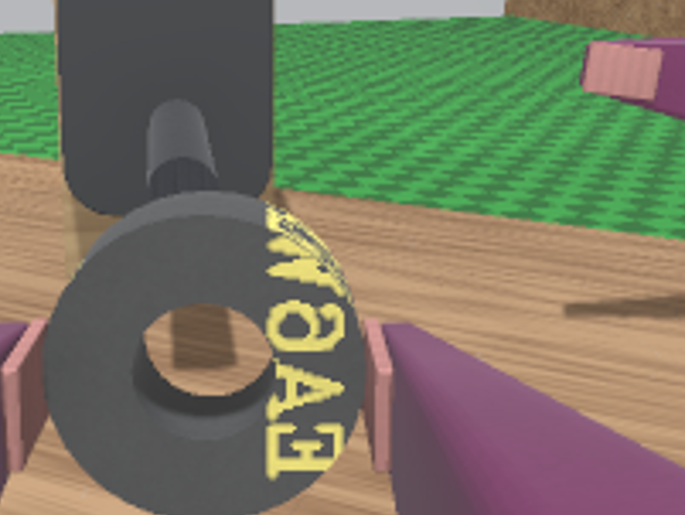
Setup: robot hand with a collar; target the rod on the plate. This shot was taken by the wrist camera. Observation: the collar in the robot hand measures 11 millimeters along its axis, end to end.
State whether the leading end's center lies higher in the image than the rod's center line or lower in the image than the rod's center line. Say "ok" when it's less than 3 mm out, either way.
Higher

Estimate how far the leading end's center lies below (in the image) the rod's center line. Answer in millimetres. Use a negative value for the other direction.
-5.1

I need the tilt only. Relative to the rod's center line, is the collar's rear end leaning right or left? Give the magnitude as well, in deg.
5.7° left

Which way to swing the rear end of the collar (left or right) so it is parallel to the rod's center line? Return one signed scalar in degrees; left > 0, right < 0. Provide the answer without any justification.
-5.7

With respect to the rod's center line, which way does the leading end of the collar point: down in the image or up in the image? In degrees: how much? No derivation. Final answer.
2.1° down

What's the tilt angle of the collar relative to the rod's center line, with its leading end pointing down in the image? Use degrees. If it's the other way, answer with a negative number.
2.1

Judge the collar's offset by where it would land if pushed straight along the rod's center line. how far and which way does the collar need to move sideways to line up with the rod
1.2 mm left

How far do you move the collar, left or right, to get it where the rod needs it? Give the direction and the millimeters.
1.2 mm left

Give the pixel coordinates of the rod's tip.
(182, 192)

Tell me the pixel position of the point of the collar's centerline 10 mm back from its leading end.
(204, 368)

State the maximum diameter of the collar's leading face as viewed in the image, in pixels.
294

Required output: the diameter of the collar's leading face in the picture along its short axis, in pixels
279

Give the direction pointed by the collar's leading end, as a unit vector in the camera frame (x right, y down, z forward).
[0.00, -0.19, 0.98]

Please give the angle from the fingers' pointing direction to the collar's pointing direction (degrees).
0.0

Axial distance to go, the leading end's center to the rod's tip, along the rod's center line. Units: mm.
Unclear from nearly end-on: about 68 to 89 mm. A side view would settle it.

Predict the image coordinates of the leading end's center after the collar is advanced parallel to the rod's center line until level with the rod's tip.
(188, 165)

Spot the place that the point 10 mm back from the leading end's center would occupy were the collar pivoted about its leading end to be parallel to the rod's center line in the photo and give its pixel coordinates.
(214, 371)
